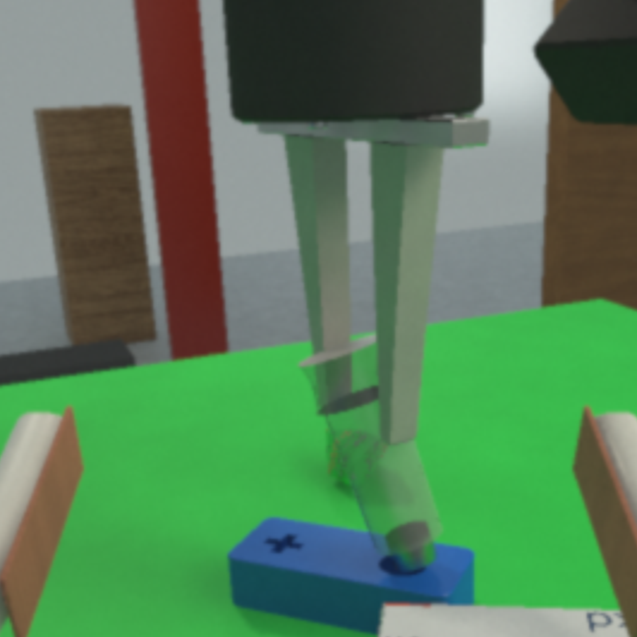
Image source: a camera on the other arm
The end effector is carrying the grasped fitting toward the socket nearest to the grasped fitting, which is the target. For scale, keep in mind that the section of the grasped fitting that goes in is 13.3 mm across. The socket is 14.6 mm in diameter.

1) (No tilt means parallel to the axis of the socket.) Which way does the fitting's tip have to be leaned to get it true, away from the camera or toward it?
Away

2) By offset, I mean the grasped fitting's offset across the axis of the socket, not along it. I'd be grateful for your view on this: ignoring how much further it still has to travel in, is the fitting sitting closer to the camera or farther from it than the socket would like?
closer

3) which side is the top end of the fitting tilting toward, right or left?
left

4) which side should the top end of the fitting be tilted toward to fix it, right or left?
right

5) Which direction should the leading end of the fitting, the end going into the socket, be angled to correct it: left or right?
left

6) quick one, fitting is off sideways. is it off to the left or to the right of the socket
to the right
